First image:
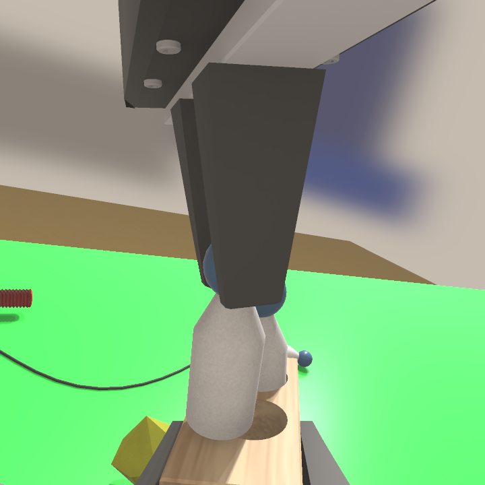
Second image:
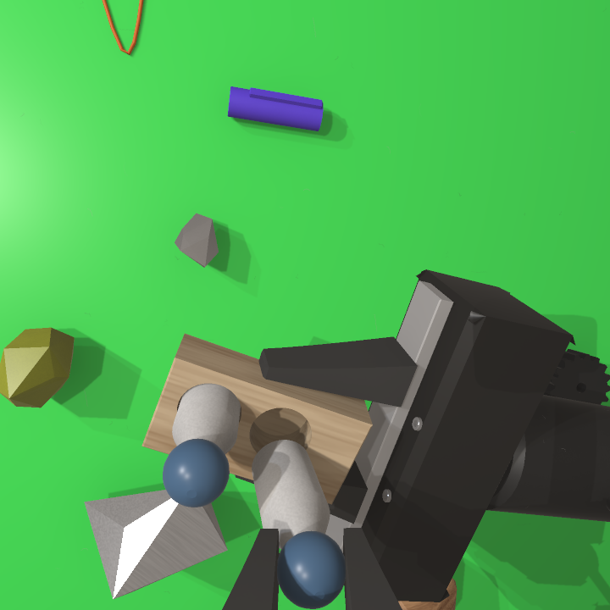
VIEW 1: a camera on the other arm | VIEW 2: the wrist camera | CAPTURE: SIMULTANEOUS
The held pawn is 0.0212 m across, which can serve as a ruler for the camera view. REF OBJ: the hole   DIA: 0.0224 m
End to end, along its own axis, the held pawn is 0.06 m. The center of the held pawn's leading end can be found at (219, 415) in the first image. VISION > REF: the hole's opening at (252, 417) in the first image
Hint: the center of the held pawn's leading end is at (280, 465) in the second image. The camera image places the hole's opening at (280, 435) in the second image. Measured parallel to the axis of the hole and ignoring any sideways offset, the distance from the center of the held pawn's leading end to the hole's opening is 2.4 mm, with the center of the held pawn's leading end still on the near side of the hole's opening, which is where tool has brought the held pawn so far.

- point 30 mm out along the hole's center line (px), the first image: (254, 330)
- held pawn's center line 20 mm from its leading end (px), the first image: (225, 361)
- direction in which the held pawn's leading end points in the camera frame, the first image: [-0.12, 0.94, 0.32]
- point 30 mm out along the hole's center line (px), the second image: (282, 490)
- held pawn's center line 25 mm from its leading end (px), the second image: (293, 508)
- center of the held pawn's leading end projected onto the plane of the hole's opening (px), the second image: (280, 461)
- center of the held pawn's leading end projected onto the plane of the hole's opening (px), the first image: (219, 422)

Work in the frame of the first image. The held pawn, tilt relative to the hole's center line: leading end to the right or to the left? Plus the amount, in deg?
5.6° left

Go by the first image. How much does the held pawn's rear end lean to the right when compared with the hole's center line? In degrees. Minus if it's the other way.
5.6

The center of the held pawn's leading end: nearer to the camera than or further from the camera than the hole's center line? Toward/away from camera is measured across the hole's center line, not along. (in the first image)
nearer

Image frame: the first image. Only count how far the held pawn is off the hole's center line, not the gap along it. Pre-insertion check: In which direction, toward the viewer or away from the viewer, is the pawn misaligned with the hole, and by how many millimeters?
Toward the viewer, 2.9 mm

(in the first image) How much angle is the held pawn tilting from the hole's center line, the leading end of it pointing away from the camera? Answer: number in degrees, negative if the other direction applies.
7.2

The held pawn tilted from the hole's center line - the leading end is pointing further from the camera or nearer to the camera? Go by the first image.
further

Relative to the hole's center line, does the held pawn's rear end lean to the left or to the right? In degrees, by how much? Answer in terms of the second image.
8.5° right

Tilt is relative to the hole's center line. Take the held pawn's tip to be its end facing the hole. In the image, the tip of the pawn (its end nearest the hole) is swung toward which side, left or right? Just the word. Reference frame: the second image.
left
